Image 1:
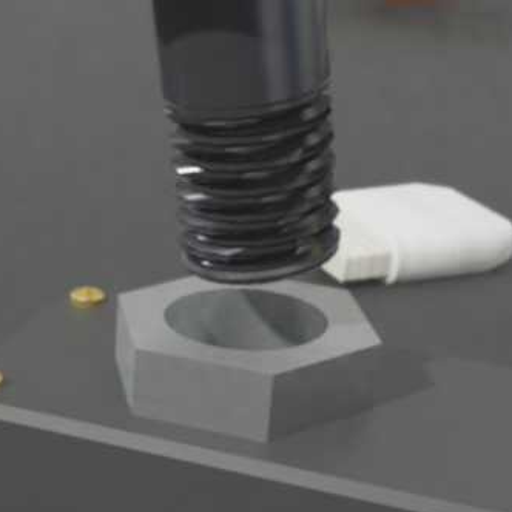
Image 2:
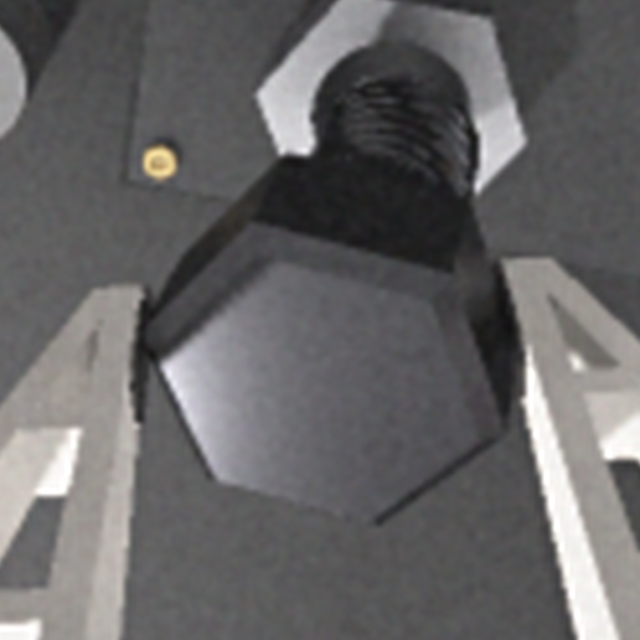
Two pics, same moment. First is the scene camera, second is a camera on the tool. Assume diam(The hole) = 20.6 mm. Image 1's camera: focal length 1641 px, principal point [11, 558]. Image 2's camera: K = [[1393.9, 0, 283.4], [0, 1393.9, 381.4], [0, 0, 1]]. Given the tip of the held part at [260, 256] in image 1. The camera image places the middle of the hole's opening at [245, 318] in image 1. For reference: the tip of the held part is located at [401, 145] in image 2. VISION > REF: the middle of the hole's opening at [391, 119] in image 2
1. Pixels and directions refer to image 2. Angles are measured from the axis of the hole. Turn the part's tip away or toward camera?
away
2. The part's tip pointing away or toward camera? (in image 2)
toward
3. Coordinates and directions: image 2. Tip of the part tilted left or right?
Right
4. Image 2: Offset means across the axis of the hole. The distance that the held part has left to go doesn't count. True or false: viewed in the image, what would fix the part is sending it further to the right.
False
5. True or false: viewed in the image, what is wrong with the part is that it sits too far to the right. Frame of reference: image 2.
True
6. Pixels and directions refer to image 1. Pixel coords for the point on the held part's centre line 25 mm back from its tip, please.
[242, 51]
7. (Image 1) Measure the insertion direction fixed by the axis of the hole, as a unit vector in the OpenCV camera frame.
[0.00, 0.86, 0.51]
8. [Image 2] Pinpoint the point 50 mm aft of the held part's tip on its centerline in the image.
[319, 388]
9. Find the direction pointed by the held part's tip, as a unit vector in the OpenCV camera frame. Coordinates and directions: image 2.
[0.22, -0.59, 0.78]
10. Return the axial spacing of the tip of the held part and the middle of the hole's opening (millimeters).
8.2 mm
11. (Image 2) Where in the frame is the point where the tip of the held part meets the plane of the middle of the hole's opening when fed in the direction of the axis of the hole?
[401, 118]
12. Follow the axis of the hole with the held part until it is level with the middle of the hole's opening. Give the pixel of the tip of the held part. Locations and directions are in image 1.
[255, 318]
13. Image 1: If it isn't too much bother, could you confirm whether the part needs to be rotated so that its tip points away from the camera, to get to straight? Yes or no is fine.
No
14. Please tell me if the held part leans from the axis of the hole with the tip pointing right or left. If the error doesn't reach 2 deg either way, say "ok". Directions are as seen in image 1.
Right
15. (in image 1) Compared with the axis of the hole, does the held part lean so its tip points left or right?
Right
